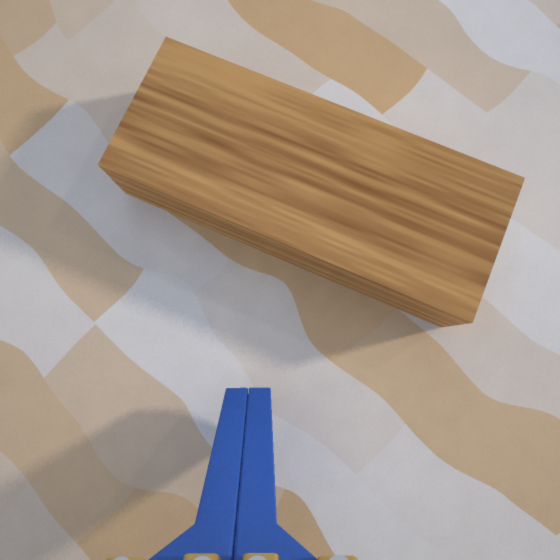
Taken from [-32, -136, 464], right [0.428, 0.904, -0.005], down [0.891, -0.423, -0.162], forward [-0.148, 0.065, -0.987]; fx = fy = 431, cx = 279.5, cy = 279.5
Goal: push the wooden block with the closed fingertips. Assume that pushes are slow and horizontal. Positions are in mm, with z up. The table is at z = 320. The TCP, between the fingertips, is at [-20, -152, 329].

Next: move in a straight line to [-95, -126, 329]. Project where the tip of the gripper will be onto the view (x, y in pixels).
[225, 164]

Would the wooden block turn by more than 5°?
Yes
